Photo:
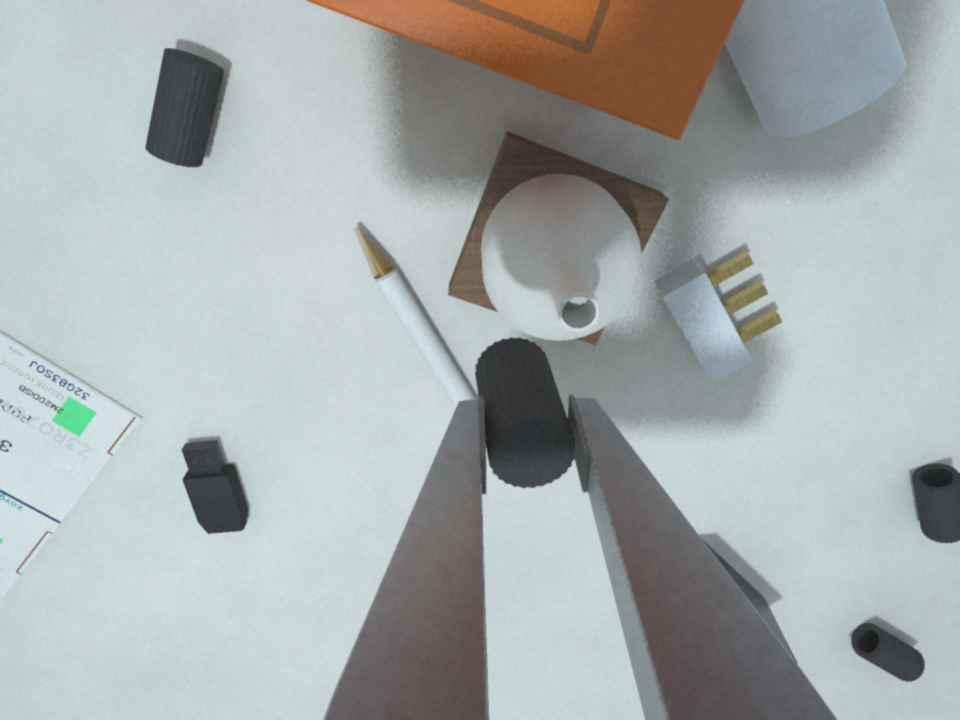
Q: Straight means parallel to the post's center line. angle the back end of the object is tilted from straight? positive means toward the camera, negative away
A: -5°

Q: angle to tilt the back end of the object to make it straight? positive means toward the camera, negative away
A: +5°

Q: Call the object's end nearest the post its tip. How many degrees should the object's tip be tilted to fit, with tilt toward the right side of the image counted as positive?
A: 3°

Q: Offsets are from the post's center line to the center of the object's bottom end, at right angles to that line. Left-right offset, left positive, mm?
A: 17.4 mm

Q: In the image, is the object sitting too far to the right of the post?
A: No

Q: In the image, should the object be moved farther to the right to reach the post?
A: Yes
